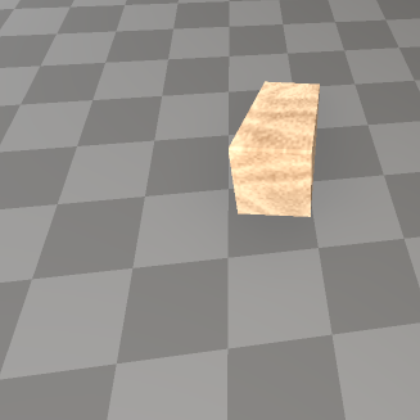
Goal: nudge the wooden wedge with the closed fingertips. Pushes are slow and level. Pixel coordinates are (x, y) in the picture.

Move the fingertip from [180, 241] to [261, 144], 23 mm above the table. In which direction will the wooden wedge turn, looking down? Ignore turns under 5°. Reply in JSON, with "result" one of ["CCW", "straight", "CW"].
{"result": "straight"}
